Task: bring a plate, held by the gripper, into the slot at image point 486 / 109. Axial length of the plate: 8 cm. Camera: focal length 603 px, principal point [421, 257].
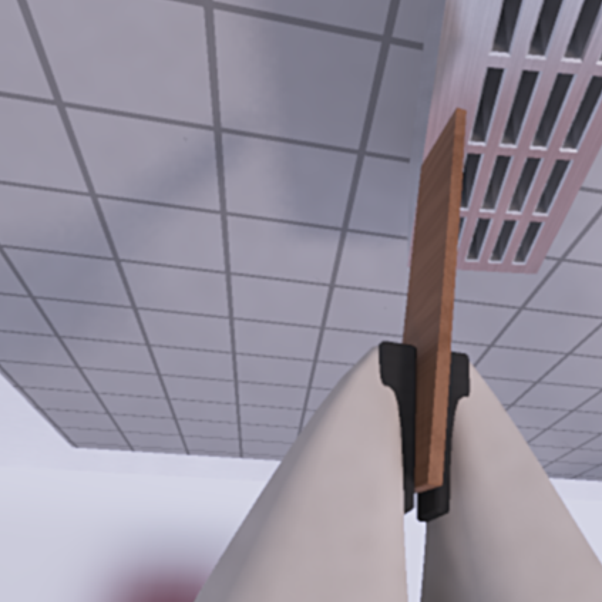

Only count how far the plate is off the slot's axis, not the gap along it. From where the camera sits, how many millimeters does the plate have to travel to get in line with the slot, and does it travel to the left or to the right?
10.9 mm, to the right

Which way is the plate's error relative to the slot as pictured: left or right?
Left

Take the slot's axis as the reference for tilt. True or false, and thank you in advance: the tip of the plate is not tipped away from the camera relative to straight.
True

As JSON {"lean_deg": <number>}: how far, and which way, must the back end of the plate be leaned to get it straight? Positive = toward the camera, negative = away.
{"lean_deg": 2.9}

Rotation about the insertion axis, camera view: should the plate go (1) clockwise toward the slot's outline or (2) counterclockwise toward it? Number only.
2

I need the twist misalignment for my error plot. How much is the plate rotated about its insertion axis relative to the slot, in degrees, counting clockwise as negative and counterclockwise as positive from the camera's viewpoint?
-14.5°

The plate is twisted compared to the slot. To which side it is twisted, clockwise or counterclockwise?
Clockwise

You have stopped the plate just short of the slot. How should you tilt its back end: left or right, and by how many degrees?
Right, 4.7°

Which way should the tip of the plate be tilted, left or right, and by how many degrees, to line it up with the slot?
Left, 4.7 degrees

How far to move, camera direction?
1.8 mm away from the camera.

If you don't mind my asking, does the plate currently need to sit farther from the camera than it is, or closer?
farther

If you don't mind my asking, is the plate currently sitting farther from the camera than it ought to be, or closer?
closer
